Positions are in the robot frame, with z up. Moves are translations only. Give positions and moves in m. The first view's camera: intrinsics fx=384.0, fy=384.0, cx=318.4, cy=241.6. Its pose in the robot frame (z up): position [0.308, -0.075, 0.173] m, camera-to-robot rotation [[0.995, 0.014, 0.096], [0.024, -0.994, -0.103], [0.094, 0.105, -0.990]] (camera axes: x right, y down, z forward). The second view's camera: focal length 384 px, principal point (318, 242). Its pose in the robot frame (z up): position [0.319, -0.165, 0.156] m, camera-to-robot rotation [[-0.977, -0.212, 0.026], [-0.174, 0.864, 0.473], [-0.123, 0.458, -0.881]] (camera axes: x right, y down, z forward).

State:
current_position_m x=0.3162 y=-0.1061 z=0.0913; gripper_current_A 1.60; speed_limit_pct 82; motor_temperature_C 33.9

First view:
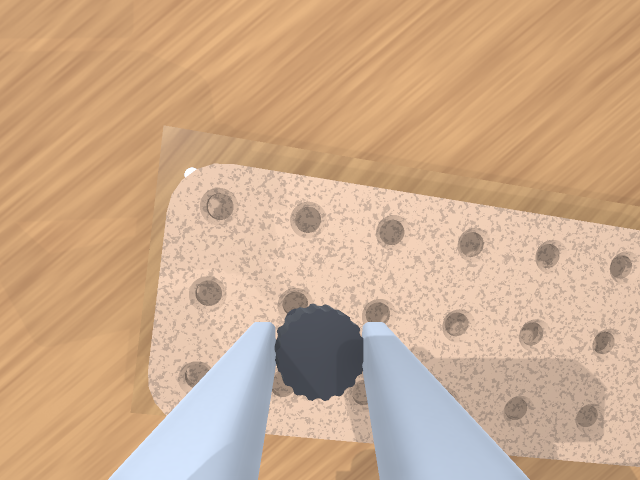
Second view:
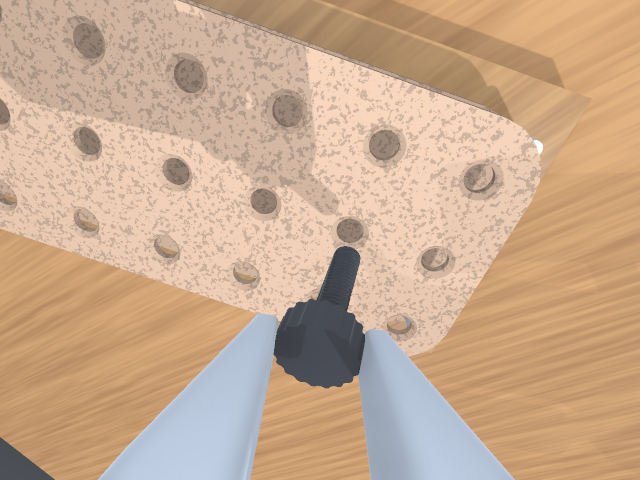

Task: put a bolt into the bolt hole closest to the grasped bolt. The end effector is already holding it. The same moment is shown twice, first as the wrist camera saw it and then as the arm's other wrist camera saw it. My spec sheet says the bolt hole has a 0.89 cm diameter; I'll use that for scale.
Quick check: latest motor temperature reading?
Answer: 33.9 C

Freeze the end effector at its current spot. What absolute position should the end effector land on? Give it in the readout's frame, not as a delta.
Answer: x=0.3162 y=-0.1061 z=0.0913
